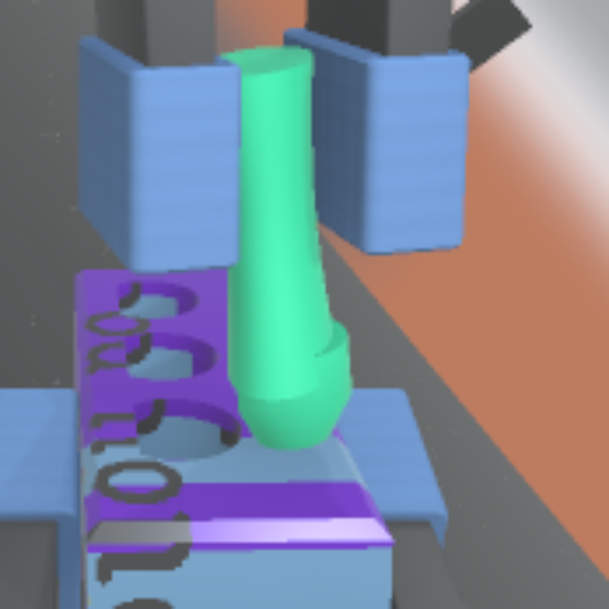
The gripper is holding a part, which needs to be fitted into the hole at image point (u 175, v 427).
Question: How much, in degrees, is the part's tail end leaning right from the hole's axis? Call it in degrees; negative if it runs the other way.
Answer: -6
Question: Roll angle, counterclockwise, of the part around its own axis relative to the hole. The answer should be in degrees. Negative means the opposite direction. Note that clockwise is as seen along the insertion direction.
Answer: -19
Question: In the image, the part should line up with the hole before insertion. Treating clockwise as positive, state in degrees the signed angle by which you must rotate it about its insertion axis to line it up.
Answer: -19°
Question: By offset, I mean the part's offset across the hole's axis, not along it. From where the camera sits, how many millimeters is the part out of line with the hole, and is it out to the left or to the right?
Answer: 11.7 mm, to the right
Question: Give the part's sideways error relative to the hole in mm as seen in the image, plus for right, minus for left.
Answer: +11.7 mm
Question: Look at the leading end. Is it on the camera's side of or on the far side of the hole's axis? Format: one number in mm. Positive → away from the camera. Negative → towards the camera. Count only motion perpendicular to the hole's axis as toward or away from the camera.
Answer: -3.4
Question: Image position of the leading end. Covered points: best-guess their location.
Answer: (289, 430)
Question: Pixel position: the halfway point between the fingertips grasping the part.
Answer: (261, 228)
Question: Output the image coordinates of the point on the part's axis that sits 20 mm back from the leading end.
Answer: (272, 241)
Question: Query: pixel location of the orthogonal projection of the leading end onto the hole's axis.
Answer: (176, 409)
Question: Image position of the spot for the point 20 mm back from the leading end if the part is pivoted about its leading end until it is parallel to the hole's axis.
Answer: (293, 241)
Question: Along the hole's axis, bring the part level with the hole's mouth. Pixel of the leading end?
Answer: (288, 449)
